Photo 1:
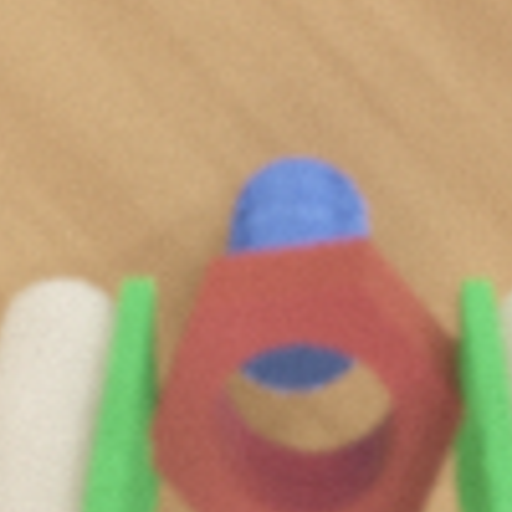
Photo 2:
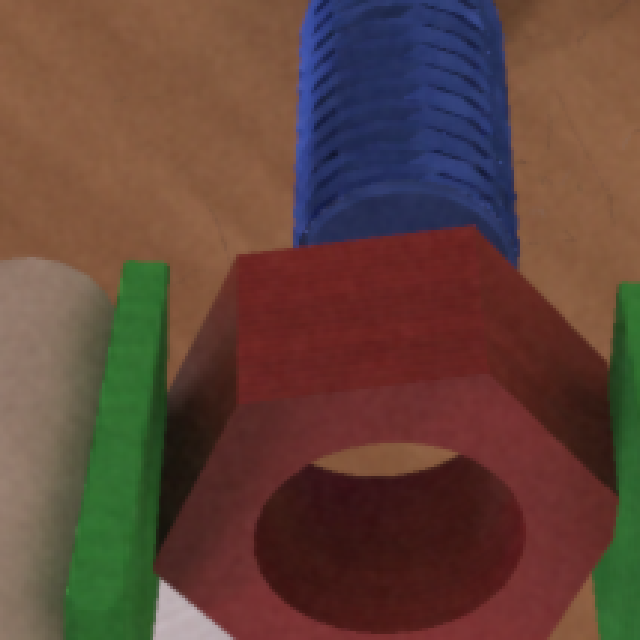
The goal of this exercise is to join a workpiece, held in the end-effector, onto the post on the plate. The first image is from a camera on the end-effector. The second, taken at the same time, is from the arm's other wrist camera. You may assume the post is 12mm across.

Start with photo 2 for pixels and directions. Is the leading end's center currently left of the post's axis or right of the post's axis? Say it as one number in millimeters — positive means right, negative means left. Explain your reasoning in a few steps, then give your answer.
Leading end at [380, 384], post at [406, 277]
Gap along the axis ≈ 8.1 mm
Pushed straight on, it lands at [380, 278]
Its miss has a component of 26.4 px left
Scale that way ≈ 19.47 px/mm
Offset = 26.4 / 19.47 = 1.4 mm
=> -1.4
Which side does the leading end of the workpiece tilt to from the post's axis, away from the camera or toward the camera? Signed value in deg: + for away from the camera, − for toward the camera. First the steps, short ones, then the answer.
If it were straight, the workpiece would be seen about 41° from end-on
It's seen about 44° from end-on
Its rear end leans 44 - 41 = 3° away from the camera, so its leading end points toward the camera
=> -3
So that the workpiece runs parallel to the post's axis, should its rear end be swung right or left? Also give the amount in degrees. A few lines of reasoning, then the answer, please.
Leading end at [380, 384]
10 mm back along its center line: [390, 537]
If it were straight, that would be at [381, 531]
The difference has a component of 8.6 px right
At about 21.88 px/mm, that's 8.6 / 21.88 = 0.4 mm
Its rear end leans asin(0.4 / 10) = 2° that way, so its leading end points left
=> left, 2 degrees
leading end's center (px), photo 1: [311, 370]
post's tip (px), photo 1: [294, 325]
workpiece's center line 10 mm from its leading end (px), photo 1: [303, 430]
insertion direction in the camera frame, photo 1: [0.01, -0.27, 0.96]
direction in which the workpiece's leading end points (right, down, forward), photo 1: [0.05, -0.23, 0.97]
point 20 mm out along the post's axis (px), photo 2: [411, 559]
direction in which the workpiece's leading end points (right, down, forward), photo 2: [-0.04, -0.56, 0.83]
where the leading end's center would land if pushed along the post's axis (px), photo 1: [312, 323]
